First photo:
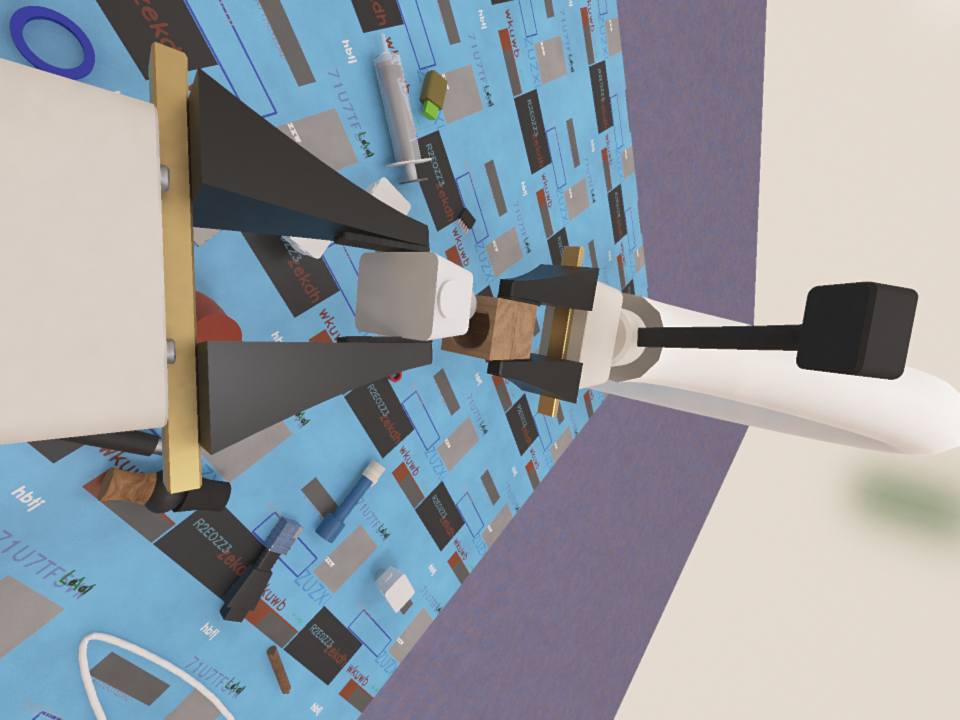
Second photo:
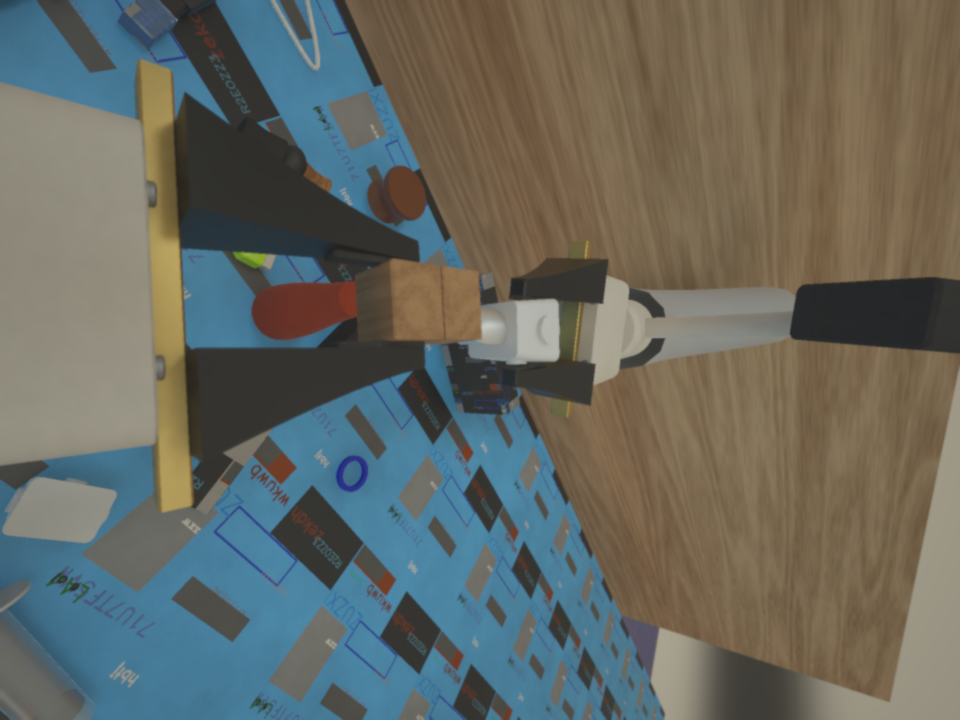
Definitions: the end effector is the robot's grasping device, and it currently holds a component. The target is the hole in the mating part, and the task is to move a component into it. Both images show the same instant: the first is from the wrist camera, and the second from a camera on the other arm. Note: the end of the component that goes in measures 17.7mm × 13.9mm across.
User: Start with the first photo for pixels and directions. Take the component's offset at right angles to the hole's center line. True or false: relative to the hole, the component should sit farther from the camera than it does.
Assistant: False

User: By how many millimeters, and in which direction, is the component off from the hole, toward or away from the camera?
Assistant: 1.4 mm away from the camera

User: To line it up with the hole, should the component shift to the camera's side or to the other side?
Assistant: the camera's side

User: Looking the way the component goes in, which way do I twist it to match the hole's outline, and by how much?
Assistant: Clockwise, 3°

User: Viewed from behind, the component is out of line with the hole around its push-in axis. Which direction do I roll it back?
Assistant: Clockwise

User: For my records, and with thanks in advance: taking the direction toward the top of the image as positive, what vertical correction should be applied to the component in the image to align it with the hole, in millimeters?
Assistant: -7.3 mm

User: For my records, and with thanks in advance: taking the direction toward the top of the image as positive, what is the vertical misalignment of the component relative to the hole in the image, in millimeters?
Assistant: +7.3 mm

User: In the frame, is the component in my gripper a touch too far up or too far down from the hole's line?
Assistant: up
